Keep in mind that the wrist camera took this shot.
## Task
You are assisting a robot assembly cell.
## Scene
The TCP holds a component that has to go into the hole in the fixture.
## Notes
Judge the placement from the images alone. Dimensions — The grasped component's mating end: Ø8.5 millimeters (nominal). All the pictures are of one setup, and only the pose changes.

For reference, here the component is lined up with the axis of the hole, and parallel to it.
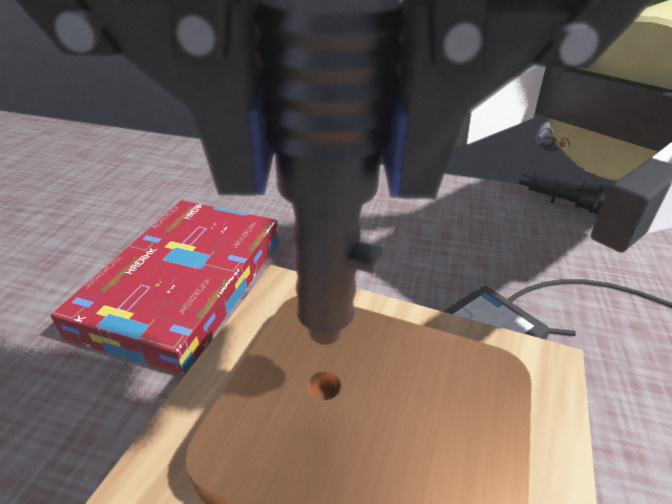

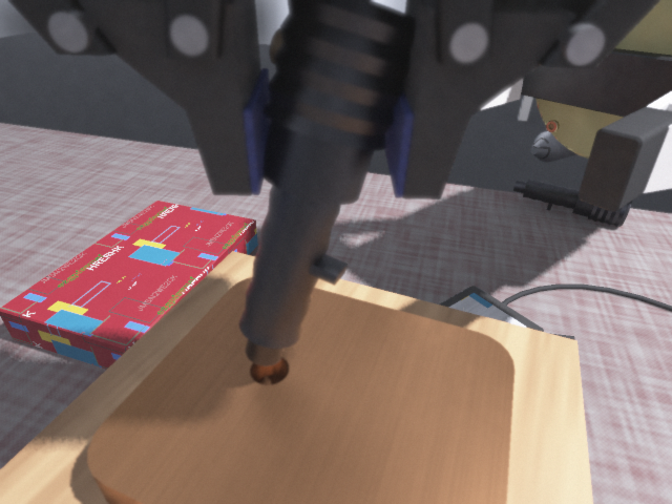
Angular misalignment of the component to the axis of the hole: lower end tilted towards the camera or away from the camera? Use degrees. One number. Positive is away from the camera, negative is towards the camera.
-5.2

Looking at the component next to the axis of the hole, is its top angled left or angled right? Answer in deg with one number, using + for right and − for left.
16.1

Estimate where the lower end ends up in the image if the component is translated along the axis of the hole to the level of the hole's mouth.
(265, 373)

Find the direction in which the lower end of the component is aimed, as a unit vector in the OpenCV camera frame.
[-0.28, 0.86, 0.42]

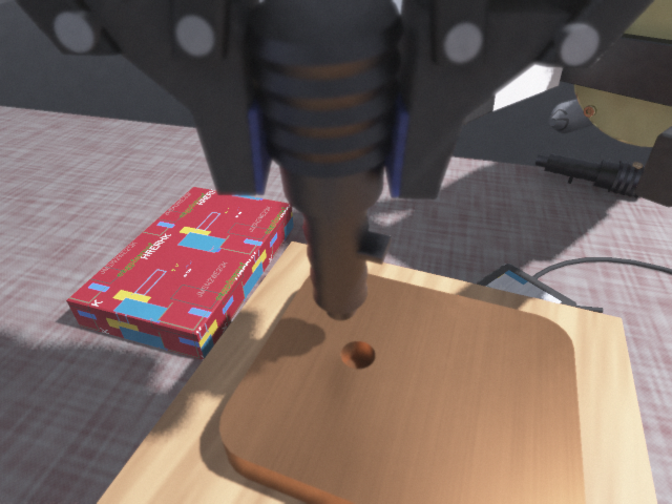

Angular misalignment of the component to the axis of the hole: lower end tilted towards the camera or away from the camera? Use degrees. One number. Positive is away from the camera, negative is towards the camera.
10.3

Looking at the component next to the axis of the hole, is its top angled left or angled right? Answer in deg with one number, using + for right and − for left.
-2.2

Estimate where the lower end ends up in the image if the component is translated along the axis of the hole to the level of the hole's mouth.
(340, 338)

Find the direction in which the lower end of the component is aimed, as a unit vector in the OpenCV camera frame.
[0.04, 0.66, 0.75]

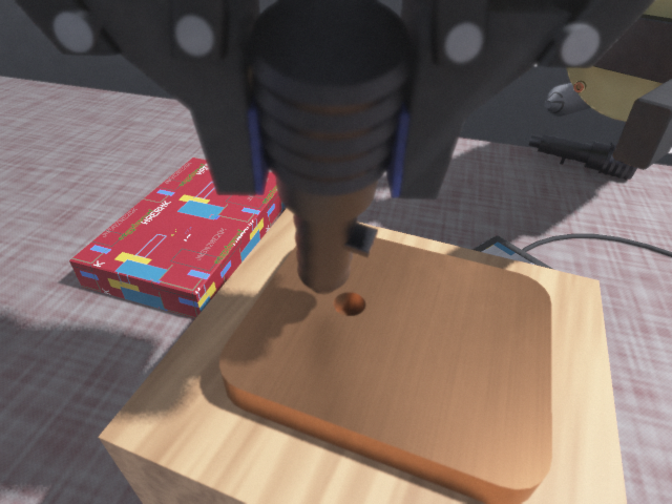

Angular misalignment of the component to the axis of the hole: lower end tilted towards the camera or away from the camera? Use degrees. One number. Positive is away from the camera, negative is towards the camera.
19.2

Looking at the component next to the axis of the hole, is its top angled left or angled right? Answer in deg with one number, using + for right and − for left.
1.4

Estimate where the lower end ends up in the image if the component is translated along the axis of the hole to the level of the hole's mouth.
(323, 303)

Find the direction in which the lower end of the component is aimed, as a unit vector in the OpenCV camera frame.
[-0.04, 0.51, 0.86]

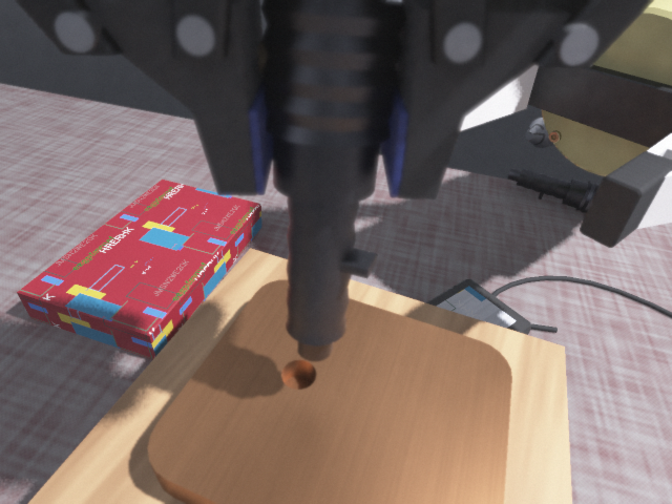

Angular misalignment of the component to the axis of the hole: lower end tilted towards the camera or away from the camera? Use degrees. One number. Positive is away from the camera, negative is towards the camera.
-9.0

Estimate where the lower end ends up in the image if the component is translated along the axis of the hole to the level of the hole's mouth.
(311, 389)

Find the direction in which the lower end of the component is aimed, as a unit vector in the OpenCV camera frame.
[-0.07, 0.86, 0.51]
